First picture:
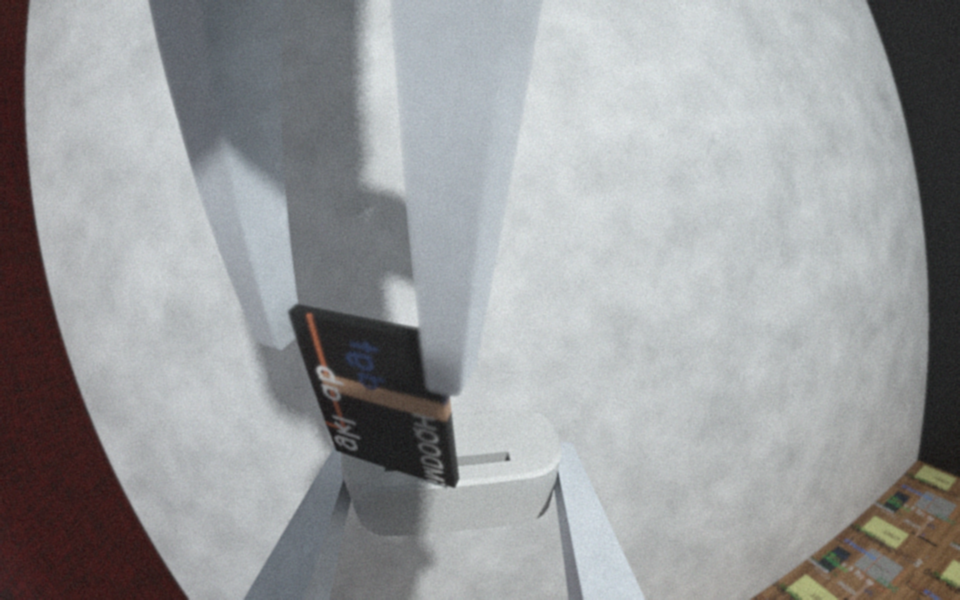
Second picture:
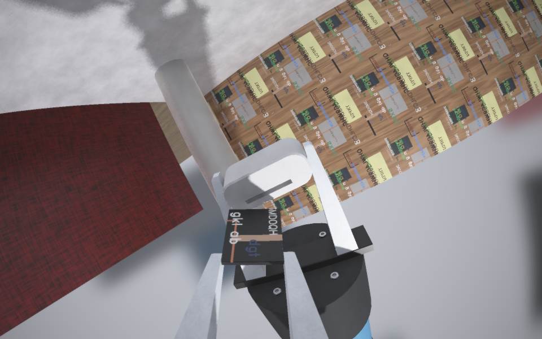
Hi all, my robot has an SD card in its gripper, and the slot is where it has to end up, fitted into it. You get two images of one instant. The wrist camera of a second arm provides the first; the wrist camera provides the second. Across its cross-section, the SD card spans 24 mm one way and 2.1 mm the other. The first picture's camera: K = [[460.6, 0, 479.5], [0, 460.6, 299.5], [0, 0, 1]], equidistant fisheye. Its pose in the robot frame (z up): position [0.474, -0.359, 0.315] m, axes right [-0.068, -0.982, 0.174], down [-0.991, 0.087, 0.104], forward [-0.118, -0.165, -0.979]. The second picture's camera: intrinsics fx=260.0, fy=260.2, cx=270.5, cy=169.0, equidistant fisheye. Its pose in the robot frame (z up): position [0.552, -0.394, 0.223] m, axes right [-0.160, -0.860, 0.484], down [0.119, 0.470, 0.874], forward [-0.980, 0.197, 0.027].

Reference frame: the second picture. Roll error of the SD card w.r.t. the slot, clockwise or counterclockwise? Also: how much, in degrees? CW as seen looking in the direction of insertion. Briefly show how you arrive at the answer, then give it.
Across its leading end, its midline runs from (229, 210) to (280, 209)
Matched to the slot, that would run from (233, 219) to (277, 200)
So it's rolled about 27° clockwise
Final answer: 27 deg clockwise
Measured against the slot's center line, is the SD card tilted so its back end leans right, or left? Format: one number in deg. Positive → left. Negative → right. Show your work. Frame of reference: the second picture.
Leading end at (254, 210)
30 mm back along its center line: (252, 259)
If it were straight, that would be at (256, 258)
The difference has a component of 3.6 px left
At about 2.6 px/mm, that's 3.6 / 2.6 = 1.4 mm
Its back end leans asin(1.4 / 30) = 3° that way, so its leading end points right
Final answer: 3
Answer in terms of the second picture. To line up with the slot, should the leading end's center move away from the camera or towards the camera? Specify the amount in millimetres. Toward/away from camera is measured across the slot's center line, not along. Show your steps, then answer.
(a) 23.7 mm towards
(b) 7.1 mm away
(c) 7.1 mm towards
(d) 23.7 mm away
The second picture: leading end at (254, 210), slot at (268, 192)
The first picture: leading end at (394, 466), slot at (446, 462)
Let g be the gap along the axis, d the offset away from the second picture's camera, and s the offset to the right in the second picture
s ≈ -7.1 mm
In the second picture it looks 8.0 mm out along the axis: 0.57 g + 0.82 d + 0.04 s = 8.0
In the first picture it looks -0.3 mm out along the axis: 0.61 g - 0.73 d - 0.31 s = -0.3
Solving: g = 4.4 mm, d = 7.1 mm
Final answer: c
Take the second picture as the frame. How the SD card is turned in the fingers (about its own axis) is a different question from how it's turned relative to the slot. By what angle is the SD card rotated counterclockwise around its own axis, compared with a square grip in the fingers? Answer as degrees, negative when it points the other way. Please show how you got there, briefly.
Across its leading end, its midline runs from (229, 210) to (280, 209)
Square in the fingers, that would run from (229, 210) to (280, 209)
So it's rolled about 0°
Final answer: 0
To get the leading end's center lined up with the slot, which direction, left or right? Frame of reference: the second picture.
right
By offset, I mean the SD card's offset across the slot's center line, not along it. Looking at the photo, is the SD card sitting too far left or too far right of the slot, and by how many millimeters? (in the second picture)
Too far left, 7.1 mm
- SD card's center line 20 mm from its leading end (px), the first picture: (373, 385)
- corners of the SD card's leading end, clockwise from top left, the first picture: (342, 443), (459, 479), (455, 489), (336, 451)
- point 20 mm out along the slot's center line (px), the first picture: (442, 386)
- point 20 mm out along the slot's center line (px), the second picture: (271, 219)
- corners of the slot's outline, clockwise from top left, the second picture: (245, 200), (290, 179), (292, 182), (247, 204)
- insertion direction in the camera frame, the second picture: [-0.07, -0.49, 0.87]
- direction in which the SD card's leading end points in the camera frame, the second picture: [-0.02, -0.51, 0.86]
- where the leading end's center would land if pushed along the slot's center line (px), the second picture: (254, 205)
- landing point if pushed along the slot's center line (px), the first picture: (397, 479)
